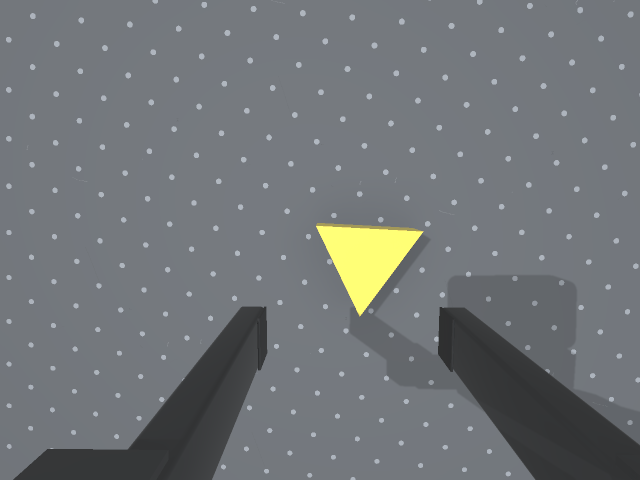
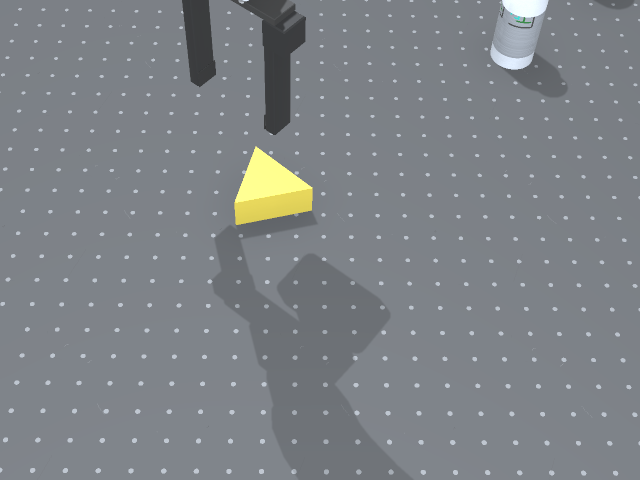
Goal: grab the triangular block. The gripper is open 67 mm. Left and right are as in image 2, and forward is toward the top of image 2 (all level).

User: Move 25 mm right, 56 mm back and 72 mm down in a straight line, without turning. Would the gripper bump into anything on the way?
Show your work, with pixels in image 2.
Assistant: Path of the gripper's tip: [239, 101] to [270, 215]
Height above the table: 125 mm to 53 mm
Nothing is in the way.
Answer: No.
